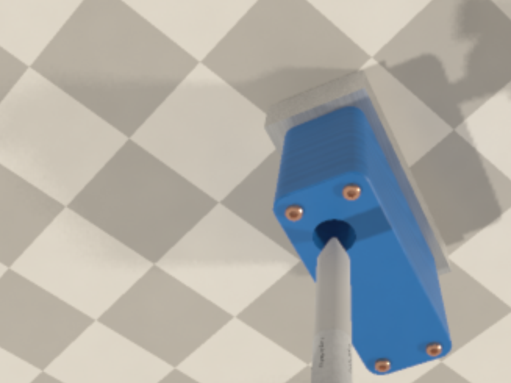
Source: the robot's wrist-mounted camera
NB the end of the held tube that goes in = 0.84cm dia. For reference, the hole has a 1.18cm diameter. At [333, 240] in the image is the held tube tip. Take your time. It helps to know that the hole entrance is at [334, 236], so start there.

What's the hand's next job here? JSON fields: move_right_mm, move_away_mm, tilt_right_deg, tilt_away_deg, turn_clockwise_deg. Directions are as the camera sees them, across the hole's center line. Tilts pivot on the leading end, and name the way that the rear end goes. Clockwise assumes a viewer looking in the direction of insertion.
{"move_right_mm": 0.1, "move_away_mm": 0.1, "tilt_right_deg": 0, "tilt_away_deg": 0, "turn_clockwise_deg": 0}
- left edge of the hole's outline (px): [312, 236]
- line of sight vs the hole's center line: 40.6°
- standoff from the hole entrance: 2 mm
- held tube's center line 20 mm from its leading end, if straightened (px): [332, 299]
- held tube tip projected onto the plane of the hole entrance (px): [333, 236]
